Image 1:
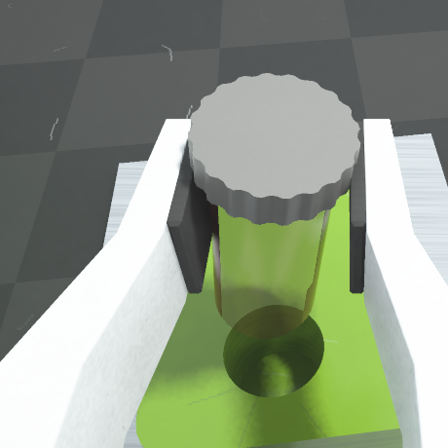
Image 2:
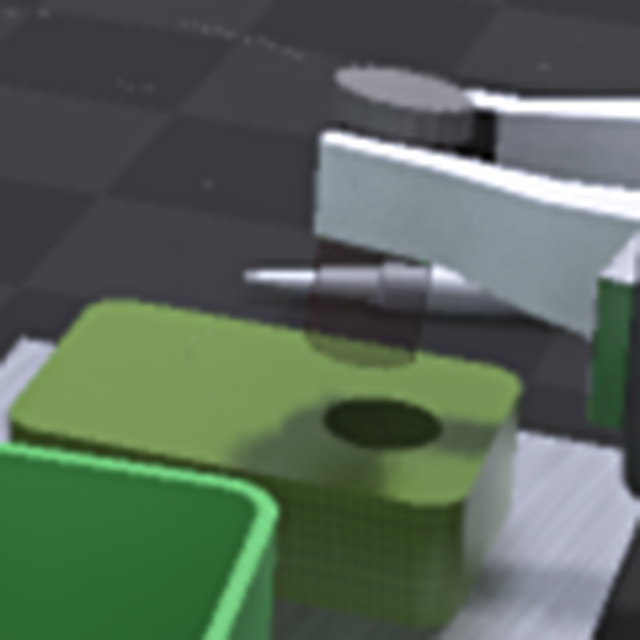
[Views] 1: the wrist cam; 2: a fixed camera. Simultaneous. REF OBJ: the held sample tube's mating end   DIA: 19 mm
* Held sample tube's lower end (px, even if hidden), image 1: (265, 294)
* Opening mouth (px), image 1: (273, 348)
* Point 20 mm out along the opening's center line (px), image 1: (262, 292)
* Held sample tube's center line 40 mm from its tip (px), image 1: (274, 157)
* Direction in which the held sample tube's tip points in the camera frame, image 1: [-0.13, 0.66, 0.74]
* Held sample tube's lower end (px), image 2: (359, 350)
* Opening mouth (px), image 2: (382, 423)
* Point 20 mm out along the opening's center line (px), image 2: (388, 313)
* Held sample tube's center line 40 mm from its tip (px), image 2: (399, 122)
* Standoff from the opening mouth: 12.6 mm
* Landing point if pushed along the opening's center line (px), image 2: (355, 419)
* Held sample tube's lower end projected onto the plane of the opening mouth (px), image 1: (272, 328)

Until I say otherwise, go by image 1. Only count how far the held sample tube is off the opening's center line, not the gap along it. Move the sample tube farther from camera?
No

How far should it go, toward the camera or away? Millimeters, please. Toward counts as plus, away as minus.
+4.6 mm

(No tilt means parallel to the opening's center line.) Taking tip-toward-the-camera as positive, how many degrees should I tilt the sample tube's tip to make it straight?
6 degrees

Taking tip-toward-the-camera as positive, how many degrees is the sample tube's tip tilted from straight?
-6 degrees

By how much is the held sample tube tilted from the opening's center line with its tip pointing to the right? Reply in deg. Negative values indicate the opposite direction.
-7

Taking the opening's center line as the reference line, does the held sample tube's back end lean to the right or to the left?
Right
